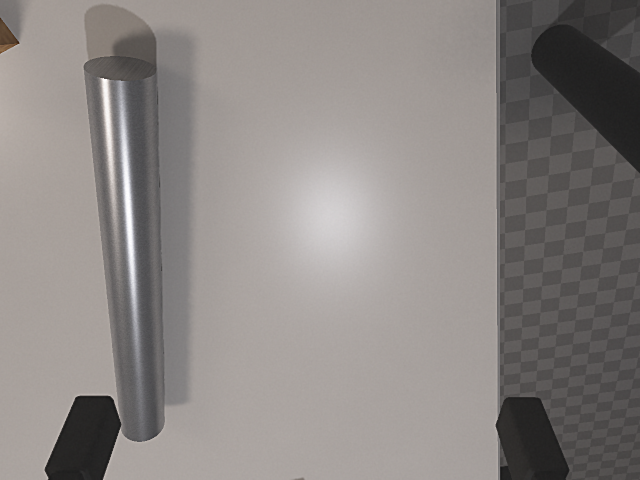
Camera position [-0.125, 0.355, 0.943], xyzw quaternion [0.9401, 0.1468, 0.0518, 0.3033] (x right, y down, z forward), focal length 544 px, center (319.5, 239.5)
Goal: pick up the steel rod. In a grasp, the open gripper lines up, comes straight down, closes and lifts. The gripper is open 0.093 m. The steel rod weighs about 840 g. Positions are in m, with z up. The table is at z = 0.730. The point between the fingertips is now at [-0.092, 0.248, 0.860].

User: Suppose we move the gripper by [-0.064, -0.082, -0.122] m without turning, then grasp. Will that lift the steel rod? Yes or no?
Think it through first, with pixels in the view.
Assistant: Open fingertips: [40, 276] and [232, 278]
Their height above the table: 0.008 m
Way in: clear.
The fingers overlap it by 0.018 m from their tips.
Width at the pads: 0.026 m
Once gripped, the pads press on it about 5° from head-on.
Weight: about 840 g
Center of mass: [134, 287], 0.002 m horizontally from the middle of where it's gripped
The pads can hold that.
Answer: Yes
